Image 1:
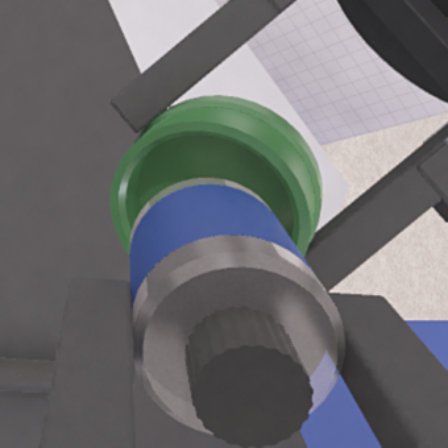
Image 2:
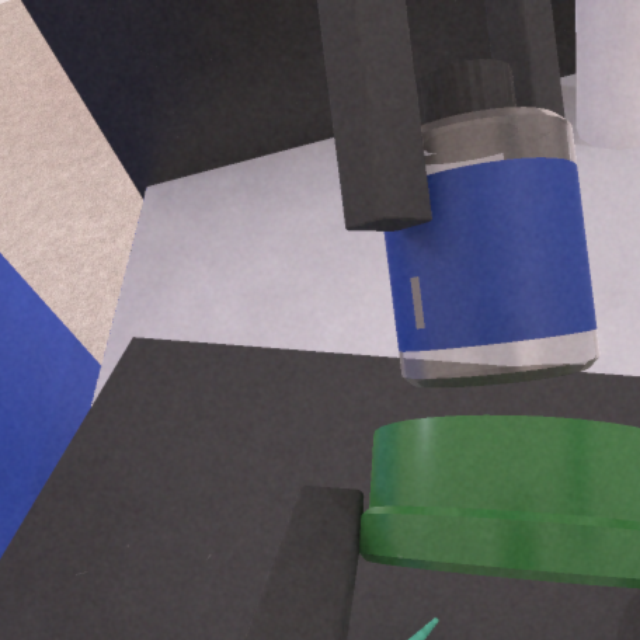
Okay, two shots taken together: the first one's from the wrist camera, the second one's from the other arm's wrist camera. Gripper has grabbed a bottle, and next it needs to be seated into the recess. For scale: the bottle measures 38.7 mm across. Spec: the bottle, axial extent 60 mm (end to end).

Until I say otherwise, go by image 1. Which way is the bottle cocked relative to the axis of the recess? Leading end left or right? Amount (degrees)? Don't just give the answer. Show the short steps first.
Leading end at [203, 246]
50 mm back along its center line: [240, 361]
If it were straight, that would be at [140, 367]
The difference has a component of 83.7 px right
At about 5.79 px/mm, that's 83.7 / 5.79 = 14.5 mm
Its tail end leans asin(14.5 / 50) = 17° that way, so its leading end points left
So: 17° left
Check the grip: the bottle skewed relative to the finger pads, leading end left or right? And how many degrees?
0°
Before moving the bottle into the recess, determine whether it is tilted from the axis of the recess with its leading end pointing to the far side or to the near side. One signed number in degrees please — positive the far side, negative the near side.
13
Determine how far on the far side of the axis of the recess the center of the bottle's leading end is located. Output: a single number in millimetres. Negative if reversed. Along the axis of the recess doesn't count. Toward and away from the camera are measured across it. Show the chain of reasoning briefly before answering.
Image 1: leading end at [203, 246], recess at [202, 216]
Image 2: leading end at [498, 375], recess at [516, 443]
Let g be the gap along the axis, d the offset away from image 1's camera, and s the offset to the right in image 1
s ≈ 3.9 mm
In image 1 it looks 6.5 mm out along the axis: 0.48 g + 0.87 d - 0.02 s = 6.5
In image 2 it looks 13.5 mm out along the axis: 0.99 g - 0.13 d + 0.09 s = 13.5
Solving: g = 13.3 mm, d = 0.2 mm
So: 0.2
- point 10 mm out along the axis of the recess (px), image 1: [193, 232]
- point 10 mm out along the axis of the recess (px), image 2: [515, 394]
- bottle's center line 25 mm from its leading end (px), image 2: [483, 252]
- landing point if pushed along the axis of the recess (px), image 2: [498, 441]
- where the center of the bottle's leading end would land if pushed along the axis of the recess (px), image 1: [215, 224]
